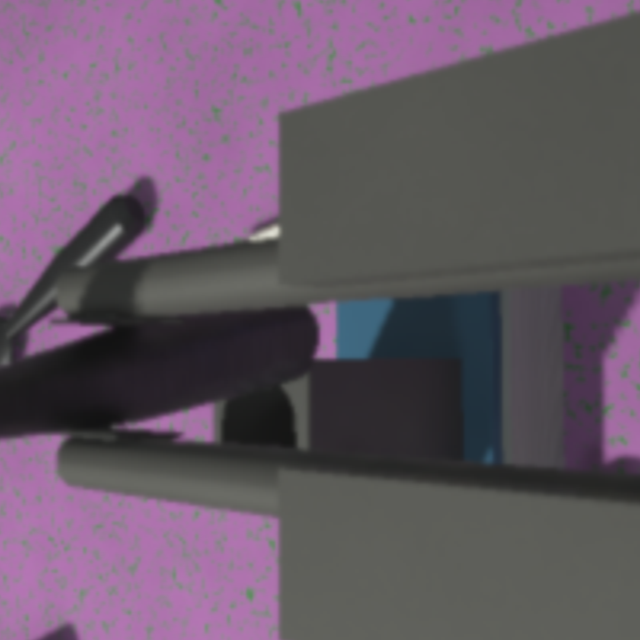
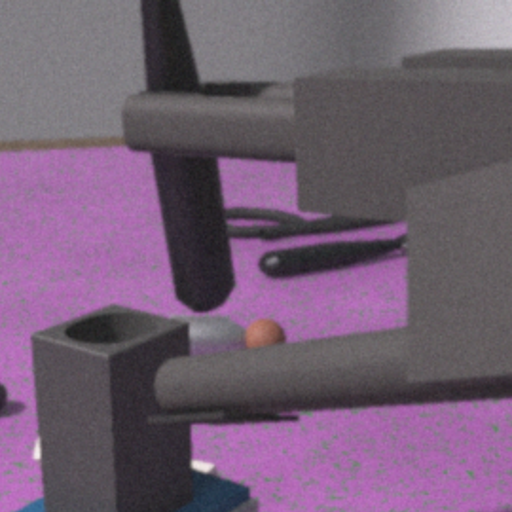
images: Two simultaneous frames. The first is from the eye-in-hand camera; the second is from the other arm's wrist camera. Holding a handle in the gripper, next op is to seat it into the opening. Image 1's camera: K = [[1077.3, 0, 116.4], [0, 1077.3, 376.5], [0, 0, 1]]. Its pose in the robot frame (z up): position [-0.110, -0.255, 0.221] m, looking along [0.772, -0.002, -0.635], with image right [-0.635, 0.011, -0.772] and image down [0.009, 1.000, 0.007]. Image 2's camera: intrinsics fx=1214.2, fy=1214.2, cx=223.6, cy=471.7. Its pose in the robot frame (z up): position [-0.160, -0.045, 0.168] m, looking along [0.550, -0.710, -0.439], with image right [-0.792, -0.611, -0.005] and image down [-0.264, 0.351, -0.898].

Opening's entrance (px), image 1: (257, 436)
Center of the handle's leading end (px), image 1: (304, 332)
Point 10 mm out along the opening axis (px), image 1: (219, 438)
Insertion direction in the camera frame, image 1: [0.77, -0.01, 0.64]
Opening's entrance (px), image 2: (110, 327)
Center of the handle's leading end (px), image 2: (208, 304)
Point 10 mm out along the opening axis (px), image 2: (109, 287)
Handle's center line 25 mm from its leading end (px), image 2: (192, 205)
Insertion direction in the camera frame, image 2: [0.01, 0.90, 0.44]
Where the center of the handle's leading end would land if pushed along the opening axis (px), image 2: (208, 319)
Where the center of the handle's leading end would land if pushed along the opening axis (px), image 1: (317, 333)
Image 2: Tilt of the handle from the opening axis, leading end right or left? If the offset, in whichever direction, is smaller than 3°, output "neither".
Right
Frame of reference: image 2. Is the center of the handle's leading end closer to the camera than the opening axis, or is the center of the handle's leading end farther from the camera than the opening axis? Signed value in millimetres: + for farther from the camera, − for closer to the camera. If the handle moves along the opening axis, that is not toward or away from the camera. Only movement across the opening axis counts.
4.5
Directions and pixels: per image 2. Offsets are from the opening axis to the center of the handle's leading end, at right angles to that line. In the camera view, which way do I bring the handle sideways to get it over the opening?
To the left
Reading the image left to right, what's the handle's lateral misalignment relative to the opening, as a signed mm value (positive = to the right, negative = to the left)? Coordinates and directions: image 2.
+23.2 mm
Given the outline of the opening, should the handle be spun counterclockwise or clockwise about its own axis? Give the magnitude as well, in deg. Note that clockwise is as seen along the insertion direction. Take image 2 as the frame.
10° counterclockwise
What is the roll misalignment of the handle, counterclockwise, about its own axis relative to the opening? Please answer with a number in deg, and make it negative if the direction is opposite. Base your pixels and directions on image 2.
-10
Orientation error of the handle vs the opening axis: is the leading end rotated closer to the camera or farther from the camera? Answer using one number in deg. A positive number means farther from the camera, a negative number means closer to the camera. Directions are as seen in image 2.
6
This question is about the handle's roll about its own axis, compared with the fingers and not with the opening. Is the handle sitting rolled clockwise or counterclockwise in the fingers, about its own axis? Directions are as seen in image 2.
Clockwise
